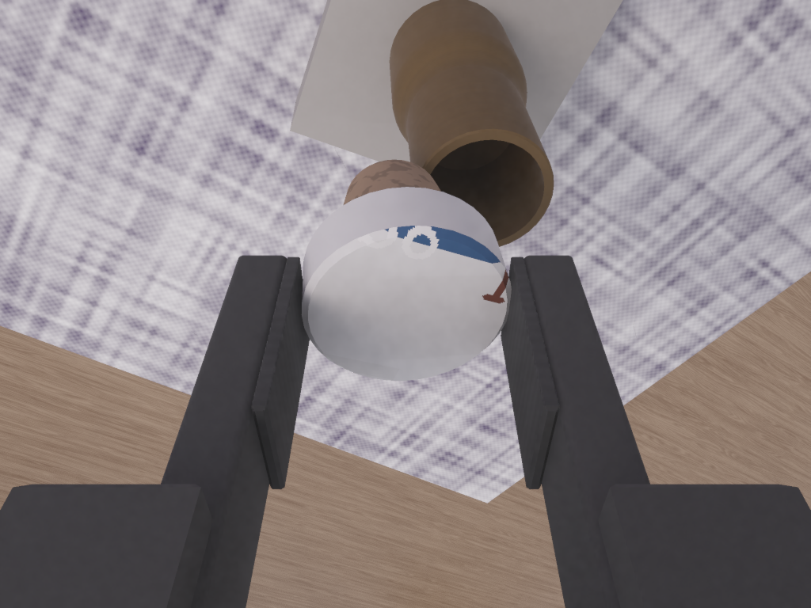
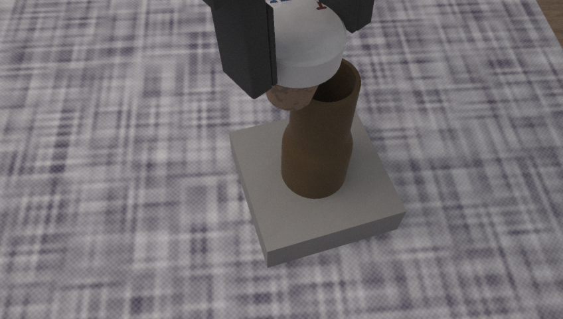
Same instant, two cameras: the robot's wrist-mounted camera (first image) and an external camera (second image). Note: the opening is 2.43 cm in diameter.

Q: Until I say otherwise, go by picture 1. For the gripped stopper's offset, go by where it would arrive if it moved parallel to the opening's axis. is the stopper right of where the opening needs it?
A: no

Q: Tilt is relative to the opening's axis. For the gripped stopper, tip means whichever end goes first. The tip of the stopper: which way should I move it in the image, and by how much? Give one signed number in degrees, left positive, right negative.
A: -2.5°

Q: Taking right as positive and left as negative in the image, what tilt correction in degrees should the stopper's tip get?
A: 2.5°

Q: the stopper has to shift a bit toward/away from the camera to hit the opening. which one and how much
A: away, 4.8 mm

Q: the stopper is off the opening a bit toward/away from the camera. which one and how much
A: toward, 4.8 mm

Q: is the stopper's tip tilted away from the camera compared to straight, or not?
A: no

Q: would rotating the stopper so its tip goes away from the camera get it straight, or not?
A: yes

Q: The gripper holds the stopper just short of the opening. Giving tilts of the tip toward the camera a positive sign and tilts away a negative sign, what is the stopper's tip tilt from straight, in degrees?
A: +1.9°
